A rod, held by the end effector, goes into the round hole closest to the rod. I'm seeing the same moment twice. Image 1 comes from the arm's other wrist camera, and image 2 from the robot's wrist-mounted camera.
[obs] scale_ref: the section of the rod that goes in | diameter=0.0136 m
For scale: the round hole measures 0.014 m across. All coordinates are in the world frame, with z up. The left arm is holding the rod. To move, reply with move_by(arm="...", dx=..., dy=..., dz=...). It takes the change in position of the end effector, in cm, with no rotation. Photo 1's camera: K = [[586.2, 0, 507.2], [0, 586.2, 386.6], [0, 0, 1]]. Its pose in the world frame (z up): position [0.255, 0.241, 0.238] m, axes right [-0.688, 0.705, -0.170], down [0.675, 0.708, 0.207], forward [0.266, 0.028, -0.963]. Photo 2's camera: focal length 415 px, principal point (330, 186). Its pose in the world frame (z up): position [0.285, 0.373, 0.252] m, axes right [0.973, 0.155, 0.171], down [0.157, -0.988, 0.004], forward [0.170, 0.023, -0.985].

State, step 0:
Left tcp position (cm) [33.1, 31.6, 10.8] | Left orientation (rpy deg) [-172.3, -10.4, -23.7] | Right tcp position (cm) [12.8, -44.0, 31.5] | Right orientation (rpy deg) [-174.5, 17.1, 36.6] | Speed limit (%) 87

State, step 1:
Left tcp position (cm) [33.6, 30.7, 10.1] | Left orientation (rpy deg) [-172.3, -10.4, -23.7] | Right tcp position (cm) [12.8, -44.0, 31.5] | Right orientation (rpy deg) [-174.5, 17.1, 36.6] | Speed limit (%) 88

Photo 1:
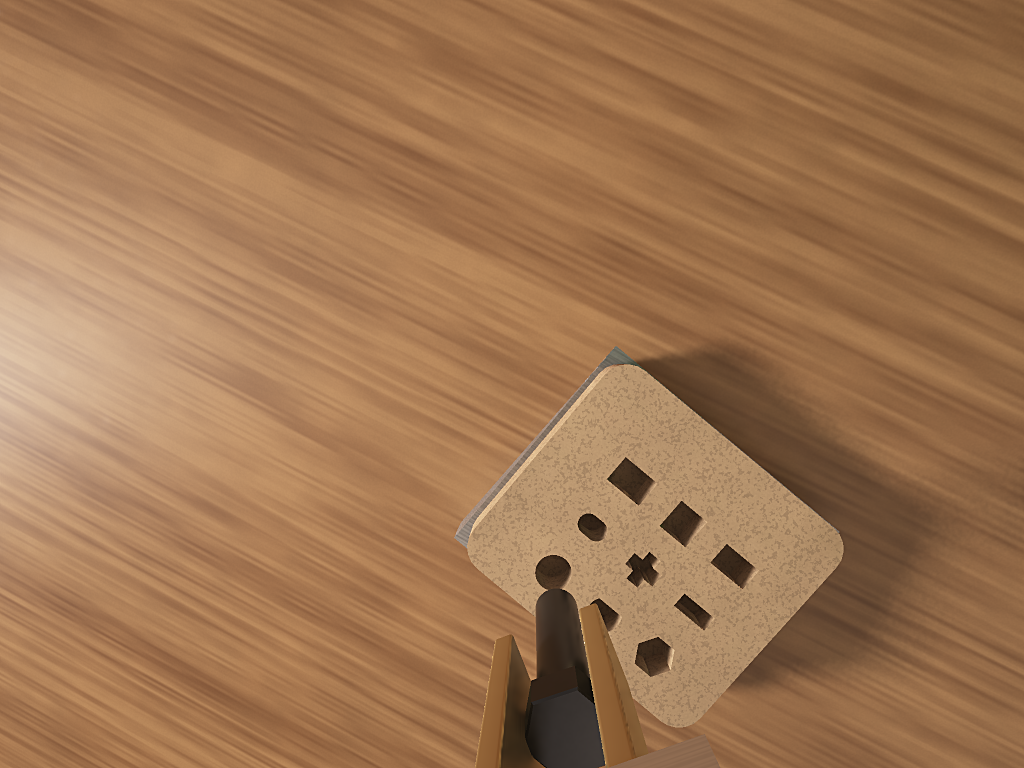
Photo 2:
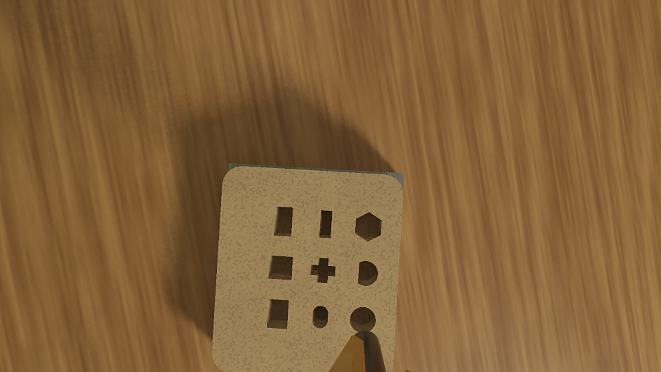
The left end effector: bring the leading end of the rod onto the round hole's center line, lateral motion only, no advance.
move_by(arm="left", dx=0.0, dy=0.1, dz=0.0)

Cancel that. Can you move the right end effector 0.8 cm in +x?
move_by(arm="right", dx=0.8, dy=0.0, dz=0.0)

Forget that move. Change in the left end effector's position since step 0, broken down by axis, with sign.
[0.5, -0.9, -0.7]

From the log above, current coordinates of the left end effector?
[33.6, 30.7, 10.1]
